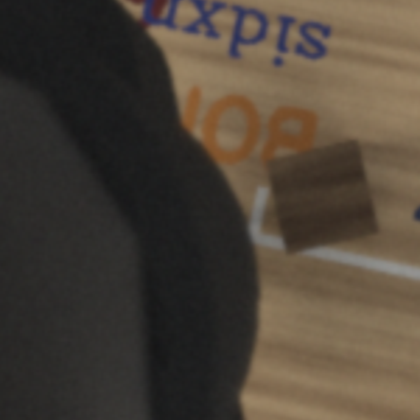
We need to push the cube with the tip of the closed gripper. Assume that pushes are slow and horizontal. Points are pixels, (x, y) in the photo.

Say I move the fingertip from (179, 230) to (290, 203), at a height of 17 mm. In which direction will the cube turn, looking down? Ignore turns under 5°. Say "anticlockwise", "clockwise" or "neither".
neither
